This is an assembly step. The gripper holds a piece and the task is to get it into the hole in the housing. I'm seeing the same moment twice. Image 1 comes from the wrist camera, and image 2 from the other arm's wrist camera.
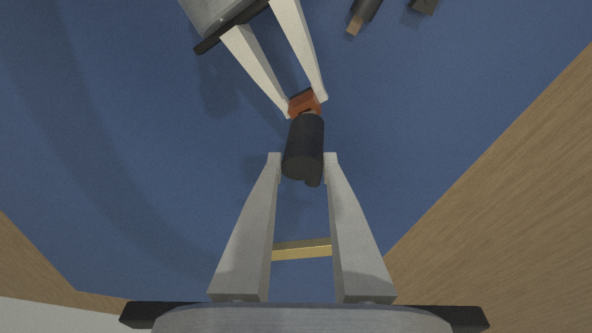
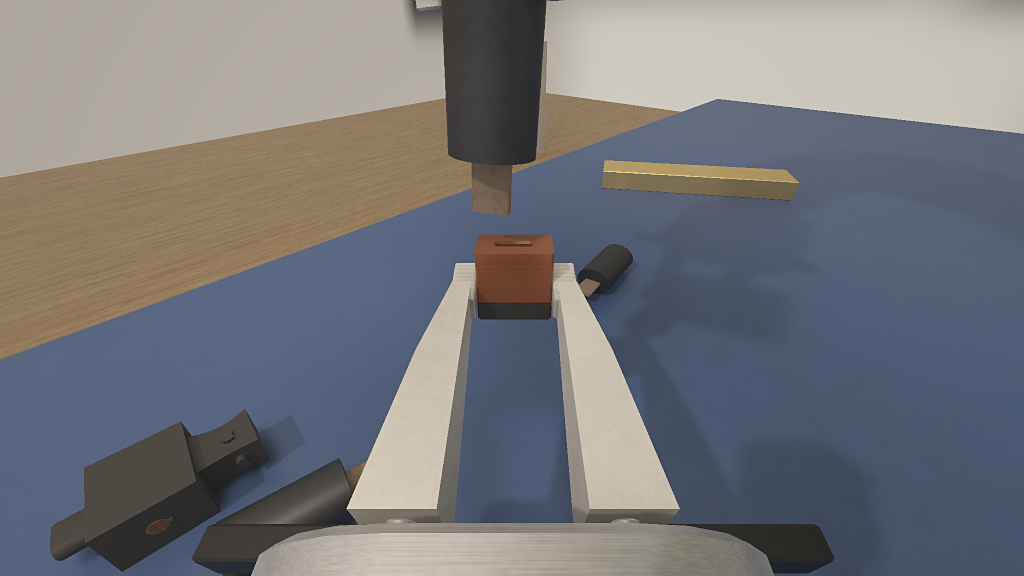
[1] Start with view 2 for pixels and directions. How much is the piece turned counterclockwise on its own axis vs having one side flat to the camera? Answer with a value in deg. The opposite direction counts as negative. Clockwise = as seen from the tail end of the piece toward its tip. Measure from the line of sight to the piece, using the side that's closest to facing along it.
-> -15.6

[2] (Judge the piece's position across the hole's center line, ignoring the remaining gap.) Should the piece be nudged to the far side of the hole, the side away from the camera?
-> Yes

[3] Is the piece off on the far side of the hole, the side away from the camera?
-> No

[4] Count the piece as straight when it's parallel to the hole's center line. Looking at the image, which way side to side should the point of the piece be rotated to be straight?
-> Right

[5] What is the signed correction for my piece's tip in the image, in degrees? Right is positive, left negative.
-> 2.4°

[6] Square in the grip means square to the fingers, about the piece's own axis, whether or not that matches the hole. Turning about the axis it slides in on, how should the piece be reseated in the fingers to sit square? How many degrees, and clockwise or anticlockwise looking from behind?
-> 16.7 degrees clockwise

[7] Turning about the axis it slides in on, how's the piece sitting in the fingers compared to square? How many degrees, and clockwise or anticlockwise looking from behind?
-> 16.7 degrees anticlockwise

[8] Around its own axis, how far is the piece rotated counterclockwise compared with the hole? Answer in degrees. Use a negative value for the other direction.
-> -12.8

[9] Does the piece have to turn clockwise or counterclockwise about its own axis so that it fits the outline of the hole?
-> Counterclockwise

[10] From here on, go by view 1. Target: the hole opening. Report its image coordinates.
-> (304, 112)

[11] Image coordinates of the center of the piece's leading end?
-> (308, 112)

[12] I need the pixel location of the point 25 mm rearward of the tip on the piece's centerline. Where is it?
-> (306, 133)

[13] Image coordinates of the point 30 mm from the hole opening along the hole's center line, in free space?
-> (302, 135)

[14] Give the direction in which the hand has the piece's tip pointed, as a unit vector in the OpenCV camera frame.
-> [0.10, -0.69, 0.72]

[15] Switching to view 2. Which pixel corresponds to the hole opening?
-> (514, 243)

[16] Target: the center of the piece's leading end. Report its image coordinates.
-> (491, 212)

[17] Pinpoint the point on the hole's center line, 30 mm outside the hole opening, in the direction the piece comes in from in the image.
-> (514, 142)

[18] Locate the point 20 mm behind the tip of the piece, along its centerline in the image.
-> (492, 139)

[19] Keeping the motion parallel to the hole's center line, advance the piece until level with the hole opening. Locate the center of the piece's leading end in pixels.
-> (492, 249)

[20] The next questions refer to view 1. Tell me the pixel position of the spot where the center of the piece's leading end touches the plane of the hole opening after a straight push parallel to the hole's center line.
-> (309, 104)
